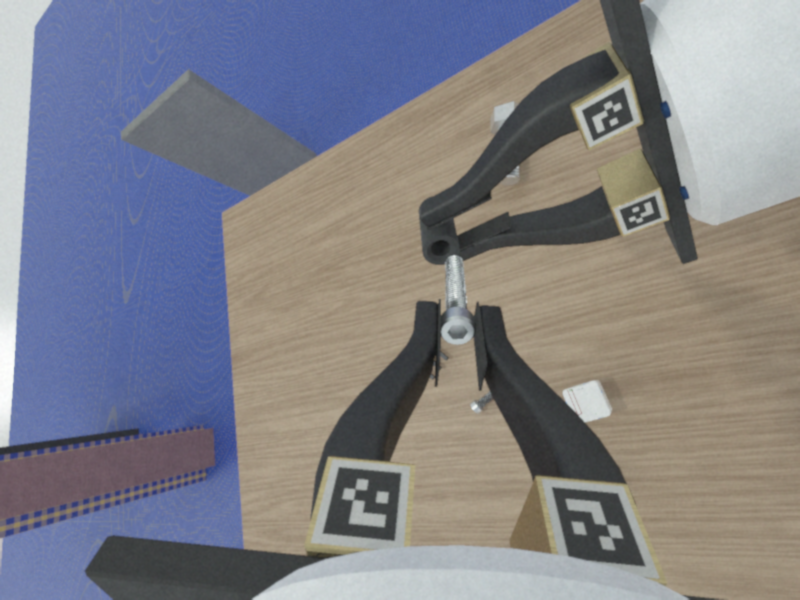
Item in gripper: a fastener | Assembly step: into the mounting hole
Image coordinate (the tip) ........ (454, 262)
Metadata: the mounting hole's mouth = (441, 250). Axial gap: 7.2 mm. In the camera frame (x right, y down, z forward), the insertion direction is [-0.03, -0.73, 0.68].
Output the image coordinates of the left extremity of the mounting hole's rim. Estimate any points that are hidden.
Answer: (431, 252)

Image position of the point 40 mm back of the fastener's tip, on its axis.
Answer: (456, 317)

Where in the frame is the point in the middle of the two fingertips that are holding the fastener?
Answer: (457, 312)

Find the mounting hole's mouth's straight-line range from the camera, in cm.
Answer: 17.6 cm

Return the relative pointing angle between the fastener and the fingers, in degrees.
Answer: 0°

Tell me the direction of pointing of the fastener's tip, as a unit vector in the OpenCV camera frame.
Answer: [0.08, -0.58, 0.81]

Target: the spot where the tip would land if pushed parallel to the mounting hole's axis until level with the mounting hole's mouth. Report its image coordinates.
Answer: (452, 252)

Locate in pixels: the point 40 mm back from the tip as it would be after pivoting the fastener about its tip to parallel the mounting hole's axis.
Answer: (466, 332)

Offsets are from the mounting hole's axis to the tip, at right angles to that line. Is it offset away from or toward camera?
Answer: Away

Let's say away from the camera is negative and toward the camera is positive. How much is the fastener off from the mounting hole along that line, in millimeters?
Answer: -2.3 mm

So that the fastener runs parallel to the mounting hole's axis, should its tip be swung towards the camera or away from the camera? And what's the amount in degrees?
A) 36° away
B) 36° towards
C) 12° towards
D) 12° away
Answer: C

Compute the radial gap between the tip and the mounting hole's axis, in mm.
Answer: 5.4 mm
